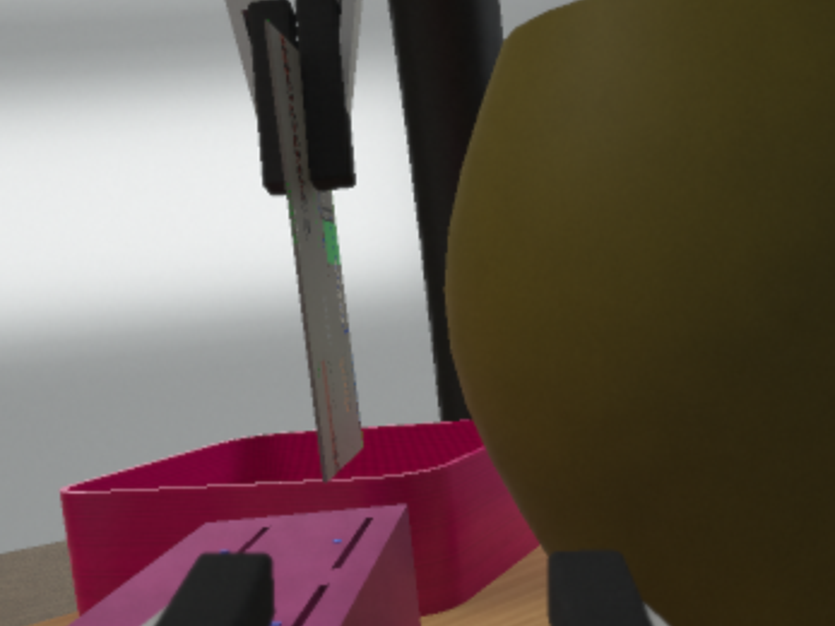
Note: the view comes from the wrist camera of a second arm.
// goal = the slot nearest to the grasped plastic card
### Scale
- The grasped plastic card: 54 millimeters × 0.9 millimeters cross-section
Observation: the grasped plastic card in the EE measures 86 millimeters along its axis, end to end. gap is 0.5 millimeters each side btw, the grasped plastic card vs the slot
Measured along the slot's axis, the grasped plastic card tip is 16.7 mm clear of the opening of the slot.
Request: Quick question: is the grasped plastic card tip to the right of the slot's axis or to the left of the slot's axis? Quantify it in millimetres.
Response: 0.0 mm
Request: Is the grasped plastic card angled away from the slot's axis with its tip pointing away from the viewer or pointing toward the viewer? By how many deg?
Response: toward, 0.1°
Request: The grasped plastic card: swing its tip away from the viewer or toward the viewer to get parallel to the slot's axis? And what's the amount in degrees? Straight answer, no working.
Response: away, 0.1°
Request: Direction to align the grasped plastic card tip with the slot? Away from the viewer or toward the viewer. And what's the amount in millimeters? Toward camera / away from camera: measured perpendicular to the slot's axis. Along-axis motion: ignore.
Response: Unclear from this view: probably between 6.0 mm toward and 6.0 mm away. A closer look or another angle would help.
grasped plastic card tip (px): (345, 463)
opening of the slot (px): (354, 540)
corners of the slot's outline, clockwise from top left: (365, 518), (374, 517), (340, 567), (330, 568)
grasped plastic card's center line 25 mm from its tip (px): (330, 346)
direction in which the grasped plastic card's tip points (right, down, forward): [0.11, 0.98, 0.15]
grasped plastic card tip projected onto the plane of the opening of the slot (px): (354, 540)
